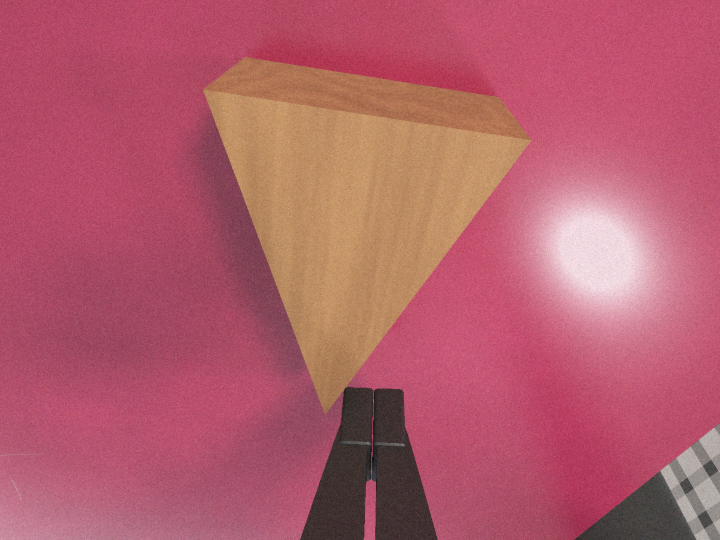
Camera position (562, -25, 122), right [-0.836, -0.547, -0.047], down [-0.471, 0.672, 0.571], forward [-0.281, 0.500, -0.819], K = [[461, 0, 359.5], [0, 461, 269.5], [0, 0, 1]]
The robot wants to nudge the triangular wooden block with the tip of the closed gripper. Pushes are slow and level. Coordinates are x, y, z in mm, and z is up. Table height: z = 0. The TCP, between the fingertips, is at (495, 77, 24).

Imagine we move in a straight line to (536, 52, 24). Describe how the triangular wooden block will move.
It slides, and turns clockwise by about 40° (seen from above).

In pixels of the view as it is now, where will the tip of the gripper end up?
(303, 303)
